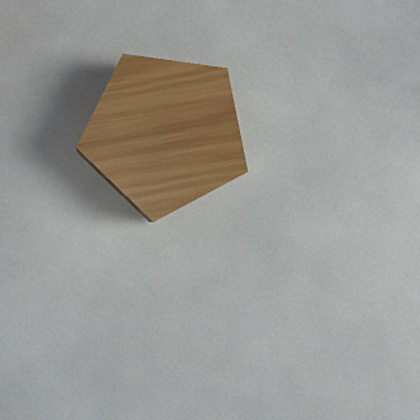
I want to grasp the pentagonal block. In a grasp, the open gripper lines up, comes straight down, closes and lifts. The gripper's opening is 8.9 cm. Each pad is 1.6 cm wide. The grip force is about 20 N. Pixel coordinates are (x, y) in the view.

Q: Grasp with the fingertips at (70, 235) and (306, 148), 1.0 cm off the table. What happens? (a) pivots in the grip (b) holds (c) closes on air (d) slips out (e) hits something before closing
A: b
